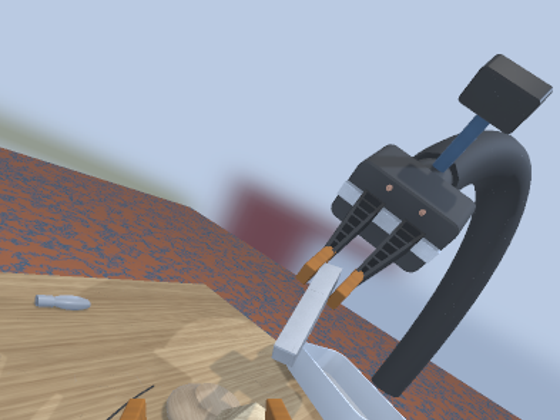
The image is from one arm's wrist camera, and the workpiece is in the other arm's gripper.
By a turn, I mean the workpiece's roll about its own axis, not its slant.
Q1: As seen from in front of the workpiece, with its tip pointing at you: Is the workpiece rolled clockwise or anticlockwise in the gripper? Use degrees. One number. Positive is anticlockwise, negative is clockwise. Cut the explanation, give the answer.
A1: +17
